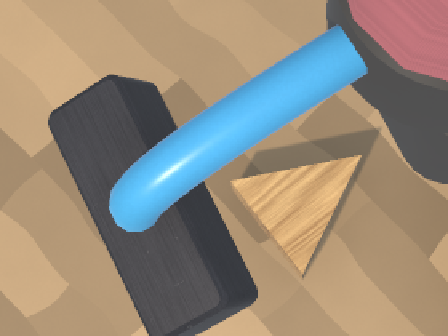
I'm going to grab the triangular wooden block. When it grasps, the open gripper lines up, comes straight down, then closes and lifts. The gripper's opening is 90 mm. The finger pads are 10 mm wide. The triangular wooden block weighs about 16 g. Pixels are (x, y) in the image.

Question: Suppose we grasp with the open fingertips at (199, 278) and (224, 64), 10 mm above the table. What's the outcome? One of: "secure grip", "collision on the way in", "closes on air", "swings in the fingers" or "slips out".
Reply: closes on air
